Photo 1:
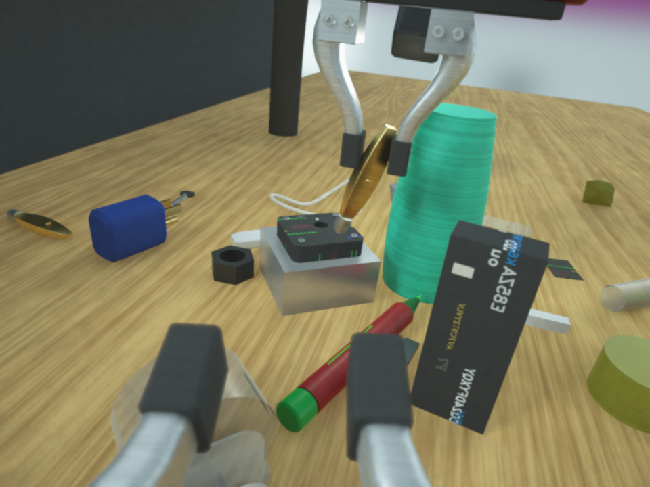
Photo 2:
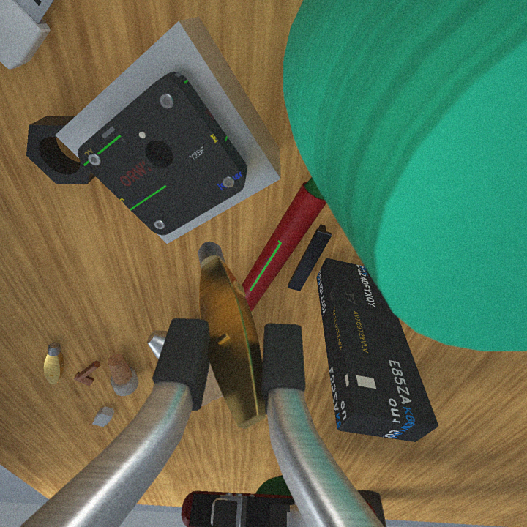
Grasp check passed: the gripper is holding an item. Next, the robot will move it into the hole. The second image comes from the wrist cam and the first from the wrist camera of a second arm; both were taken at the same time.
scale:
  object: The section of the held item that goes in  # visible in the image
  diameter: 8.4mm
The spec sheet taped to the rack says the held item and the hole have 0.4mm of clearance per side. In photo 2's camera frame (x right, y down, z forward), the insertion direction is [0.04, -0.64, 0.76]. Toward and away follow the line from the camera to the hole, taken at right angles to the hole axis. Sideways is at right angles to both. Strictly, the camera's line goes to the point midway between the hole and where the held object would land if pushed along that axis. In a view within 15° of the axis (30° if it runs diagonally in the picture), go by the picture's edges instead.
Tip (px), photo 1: (338, 231)
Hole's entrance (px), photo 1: (321, 224)
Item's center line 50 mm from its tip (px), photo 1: (378, 151)
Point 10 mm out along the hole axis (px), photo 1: (322, 209)
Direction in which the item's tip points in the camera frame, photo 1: [-0.39, 0.78, 0.50]
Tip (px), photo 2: (208, 247)
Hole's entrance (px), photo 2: (159, 154)
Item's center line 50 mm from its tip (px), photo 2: (238, 368)
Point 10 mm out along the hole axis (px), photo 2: (149, 166)
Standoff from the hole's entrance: 12.0 mm
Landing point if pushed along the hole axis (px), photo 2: (213, 228)
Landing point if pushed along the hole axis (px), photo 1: (336, 250)

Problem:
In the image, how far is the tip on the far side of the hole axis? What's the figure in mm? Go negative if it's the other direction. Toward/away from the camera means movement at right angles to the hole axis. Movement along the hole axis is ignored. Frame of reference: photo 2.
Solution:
+18.2

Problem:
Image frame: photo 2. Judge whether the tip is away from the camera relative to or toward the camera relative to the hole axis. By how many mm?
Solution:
Away, 18.2 mm

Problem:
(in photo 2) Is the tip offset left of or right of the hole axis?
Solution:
Right

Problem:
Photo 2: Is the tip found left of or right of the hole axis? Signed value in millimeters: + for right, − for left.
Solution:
+27.9

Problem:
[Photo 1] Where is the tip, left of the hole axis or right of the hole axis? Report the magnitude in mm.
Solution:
Right, 10.6 mm

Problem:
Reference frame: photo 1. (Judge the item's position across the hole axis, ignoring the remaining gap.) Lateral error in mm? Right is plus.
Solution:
10.6 mm
